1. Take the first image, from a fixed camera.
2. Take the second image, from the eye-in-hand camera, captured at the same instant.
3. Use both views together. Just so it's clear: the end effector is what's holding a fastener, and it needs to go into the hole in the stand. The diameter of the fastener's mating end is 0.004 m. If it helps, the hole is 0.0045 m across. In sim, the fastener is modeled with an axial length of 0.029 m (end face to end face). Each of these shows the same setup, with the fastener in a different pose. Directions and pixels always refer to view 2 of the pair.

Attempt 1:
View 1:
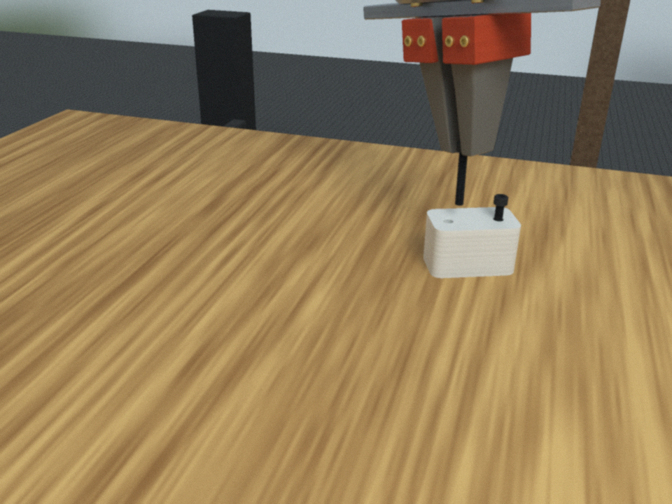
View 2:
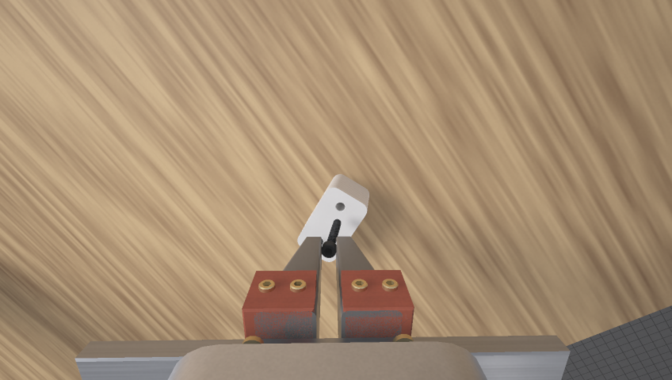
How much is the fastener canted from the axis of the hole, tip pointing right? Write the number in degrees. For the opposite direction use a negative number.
-1
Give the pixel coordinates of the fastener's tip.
(337, 222)
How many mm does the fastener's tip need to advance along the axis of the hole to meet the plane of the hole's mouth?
7.0 mm

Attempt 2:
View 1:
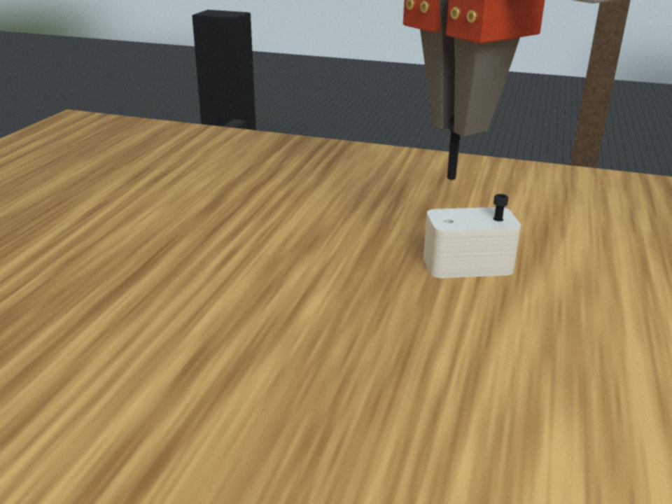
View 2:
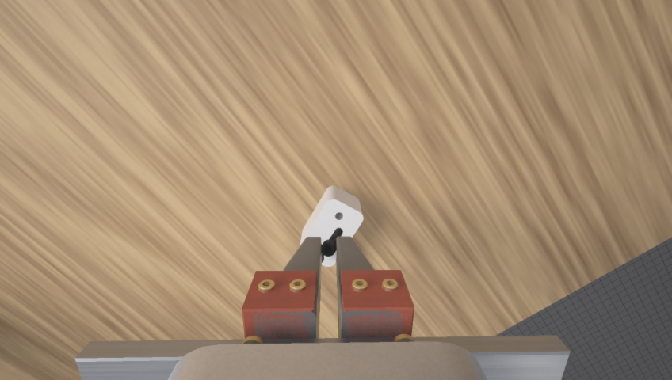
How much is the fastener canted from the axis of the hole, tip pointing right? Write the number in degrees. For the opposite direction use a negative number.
10
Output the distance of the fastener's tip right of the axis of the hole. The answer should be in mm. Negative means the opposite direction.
-0.7
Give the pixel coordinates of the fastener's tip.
(339, 231)
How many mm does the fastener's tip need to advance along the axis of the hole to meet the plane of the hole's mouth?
21.2 mm
